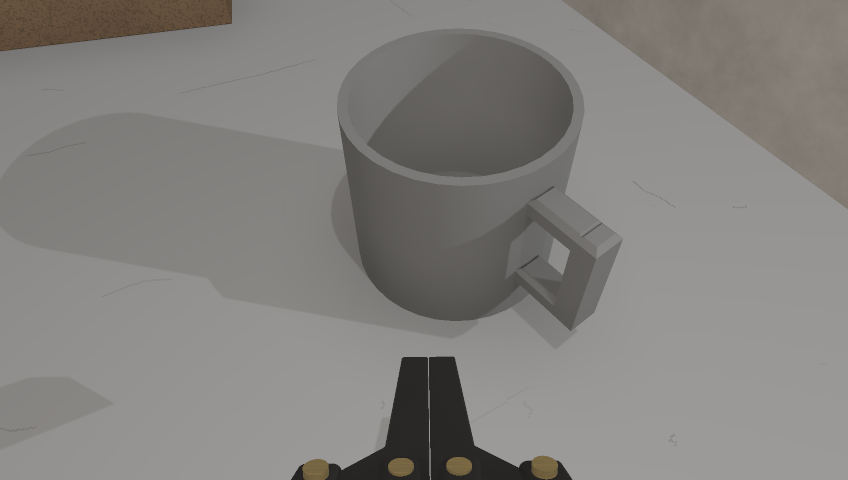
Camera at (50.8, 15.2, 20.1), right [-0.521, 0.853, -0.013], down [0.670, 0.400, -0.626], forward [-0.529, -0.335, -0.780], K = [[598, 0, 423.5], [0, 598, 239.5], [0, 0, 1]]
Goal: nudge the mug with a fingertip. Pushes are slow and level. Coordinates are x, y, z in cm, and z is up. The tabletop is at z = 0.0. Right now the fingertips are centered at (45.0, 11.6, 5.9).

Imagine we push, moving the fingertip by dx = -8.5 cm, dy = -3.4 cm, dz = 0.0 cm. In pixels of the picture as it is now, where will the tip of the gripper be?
(470, 138)

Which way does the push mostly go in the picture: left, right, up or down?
up

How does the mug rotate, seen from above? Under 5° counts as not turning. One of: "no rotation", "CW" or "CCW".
no rotation
